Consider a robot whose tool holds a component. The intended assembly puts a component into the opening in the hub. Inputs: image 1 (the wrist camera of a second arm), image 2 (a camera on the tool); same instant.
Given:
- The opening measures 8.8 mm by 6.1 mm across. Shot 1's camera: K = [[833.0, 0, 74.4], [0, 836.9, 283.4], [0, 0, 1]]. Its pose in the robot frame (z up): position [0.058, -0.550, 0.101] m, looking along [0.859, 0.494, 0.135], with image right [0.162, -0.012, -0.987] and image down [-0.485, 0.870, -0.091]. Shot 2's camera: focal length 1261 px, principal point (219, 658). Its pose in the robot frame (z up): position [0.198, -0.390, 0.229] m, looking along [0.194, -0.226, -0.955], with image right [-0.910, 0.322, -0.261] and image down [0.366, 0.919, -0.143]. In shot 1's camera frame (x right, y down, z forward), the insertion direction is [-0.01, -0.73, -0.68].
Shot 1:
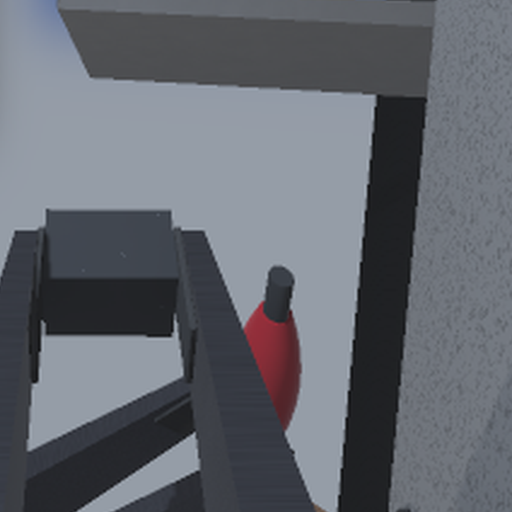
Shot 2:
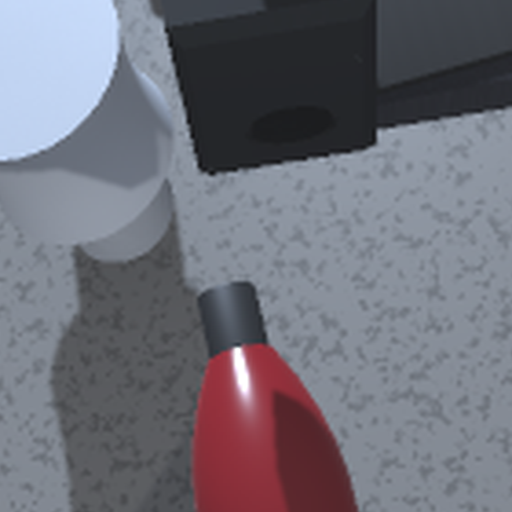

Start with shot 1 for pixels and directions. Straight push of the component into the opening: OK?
No. Tilt the component's tail end 6 deg to the far side, pivoting on its tip. Turn it 4 deg counterclockwise, as seen from its tail end. Shift the component 28.6 mm left and 16.3 mm to the near side. Then slide it straight in.
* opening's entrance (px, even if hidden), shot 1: (129, 308)
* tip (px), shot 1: (281, 275)
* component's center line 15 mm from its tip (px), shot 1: (271, 332)
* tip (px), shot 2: (225, 292)
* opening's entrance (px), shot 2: (291, 127)
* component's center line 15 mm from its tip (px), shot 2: (250, 400)
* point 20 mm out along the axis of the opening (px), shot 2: (314, 308)
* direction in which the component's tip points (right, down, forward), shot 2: [-0.21, -0.96, 0.20]
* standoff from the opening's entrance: 0.9 mm
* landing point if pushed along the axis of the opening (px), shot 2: (225, 285)
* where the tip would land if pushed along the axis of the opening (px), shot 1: (282, 272)
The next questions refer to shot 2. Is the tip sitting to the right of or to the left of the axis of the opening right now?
left
